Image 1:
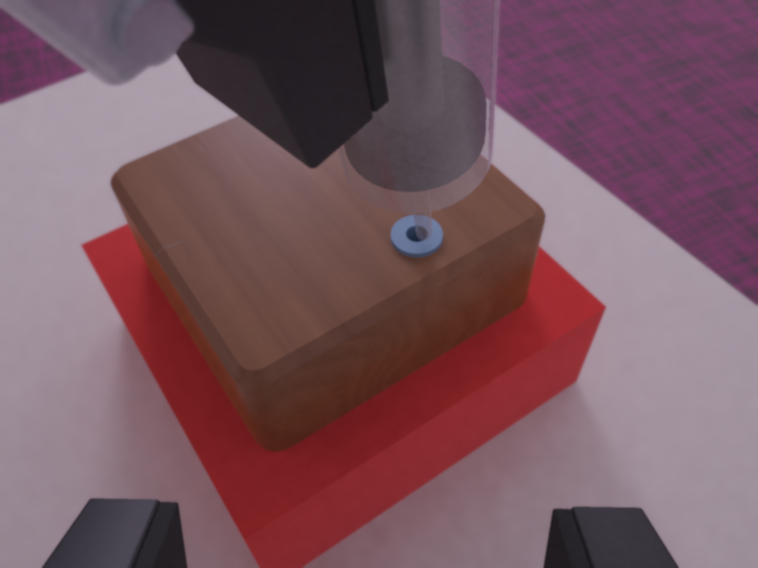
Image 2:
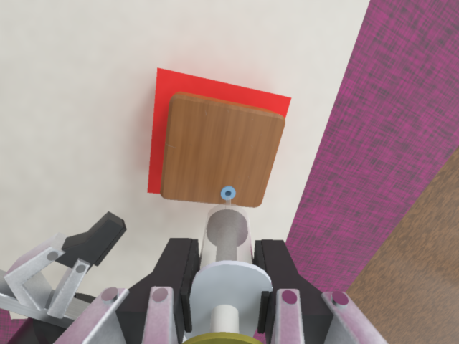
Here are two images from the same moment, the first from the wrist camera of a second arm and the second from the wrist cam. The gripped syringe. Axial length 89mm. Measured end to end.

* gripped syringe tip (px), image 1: (424, 233)
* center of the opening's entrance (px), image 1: (416, 233)
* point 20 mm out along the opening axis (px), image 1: (418, 152)
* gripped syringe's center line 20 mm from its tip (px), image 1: (417, 165)
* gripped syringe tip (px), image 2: (228, 197)
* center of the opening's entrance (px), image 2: (228, 193)
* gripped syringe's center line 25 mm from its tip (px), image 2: (227, 222)
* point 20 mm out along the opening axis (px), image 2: (233, 210)
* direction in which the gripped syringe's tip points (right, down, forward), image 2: [0.01, -0.44, 0.90]
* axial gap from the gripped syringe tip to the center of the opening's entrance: 0.0018 m
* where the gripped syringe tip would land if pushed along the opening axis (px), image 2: (227, 196)
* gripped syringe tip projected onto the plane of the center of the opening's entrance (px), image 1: (424, 240)

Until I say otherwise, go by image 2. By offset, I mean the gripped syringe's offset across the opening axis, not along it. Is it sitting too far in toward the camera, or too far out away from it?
Too far out away from it

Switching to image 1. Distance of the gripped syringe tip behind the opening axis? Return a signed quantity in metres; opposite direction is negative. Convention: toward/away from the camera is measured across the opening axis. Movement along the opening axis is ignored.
-0.0016

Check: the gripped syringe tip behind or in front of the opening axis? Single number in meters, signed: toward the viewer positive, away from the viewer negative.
0.0016
